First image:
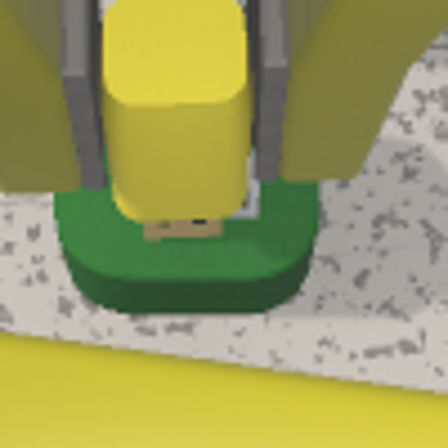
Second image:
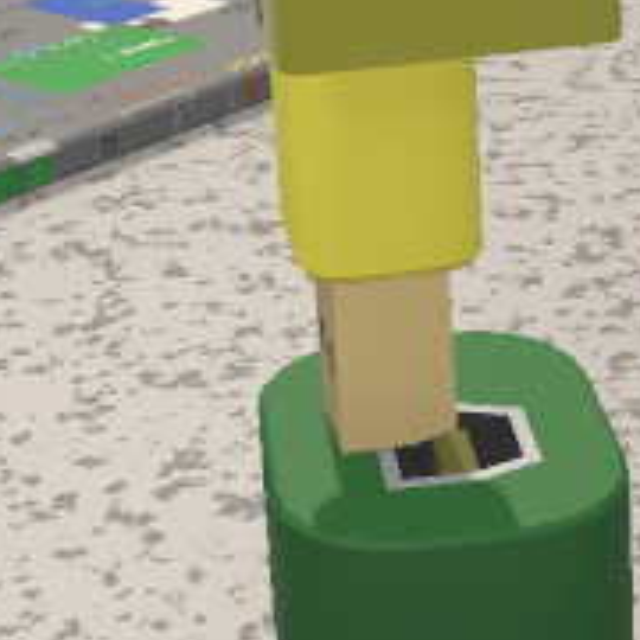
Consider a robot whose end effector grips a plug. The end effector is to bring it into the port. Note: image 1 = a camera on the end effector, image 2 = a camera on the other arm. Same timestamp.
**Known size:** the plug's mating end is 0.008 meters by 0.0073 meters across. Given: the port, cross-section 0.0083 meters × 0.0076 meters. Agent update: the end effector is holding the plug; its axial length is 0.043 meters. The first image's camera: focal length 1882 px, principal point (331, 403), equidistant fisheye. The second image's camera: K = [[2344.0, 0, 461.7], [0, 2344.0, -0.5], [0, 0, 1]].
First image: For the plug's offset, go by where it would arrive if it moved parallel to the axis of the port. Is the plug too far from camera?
No
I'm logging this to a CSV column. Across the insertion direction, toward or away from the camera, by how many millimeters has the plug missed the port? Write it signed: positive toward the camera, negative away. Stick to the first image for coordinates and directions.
3.5
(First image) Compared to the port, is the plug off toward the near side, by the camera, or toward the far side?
Toward the near side, 3.5 mm.
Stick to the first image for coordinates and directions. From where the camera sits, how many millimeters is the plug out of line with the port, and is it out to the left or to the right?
3.1 mm, to the left
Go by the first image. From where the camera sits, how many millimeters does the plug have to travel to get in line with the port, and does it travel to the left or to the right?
3.1 mm, to the right
